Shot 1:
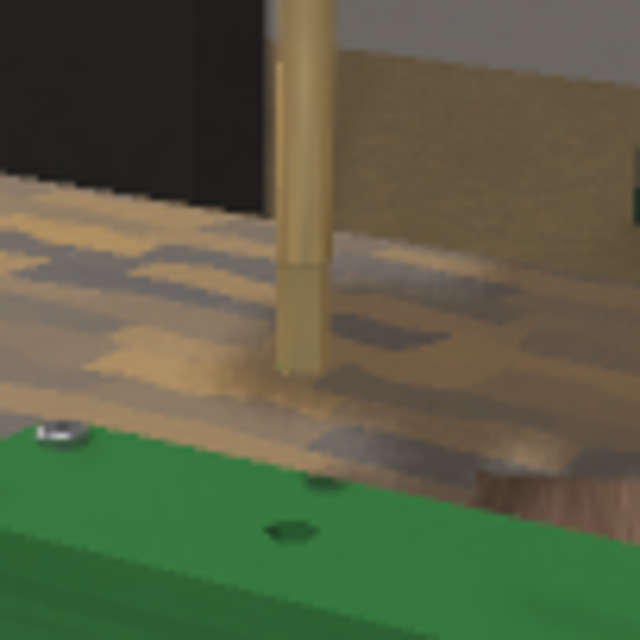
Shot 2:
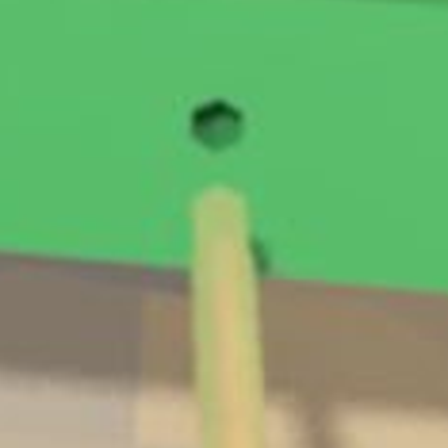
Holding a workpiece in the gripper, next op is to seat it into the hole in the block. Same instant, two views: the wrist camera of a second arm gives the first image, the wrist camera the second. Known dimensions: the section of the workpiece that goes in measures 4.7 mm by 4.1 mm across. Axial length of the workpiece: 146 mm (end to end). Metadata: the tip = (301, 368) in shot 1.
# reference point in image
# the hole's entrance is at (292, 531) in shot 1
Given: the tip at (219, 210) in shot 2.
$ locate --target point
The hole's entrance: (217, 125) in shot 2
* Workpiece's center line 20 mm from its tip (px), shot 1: (305, 140)
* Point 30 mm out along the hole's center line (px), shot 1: (297, 201)
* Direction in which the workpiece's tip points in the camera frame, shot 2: [0.07, -0.25, 0.97]
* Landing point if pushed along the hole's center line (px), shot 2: (215, 137)
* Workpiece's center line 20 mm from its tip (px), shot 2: (225, 323)

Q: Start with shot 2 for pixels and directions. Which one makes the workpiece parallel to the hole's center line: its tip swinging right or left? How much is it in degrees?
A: 0°

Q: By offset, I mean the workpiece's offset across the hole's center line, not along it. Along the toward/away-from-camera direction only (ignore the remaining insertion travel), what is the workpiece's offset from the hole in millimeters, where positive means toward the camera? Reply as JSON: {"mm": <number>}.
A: {"mm": -1.1}
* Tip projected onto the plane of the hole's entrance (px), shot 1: (299, 527)
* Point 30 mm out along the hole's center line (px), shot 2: (225, 280)
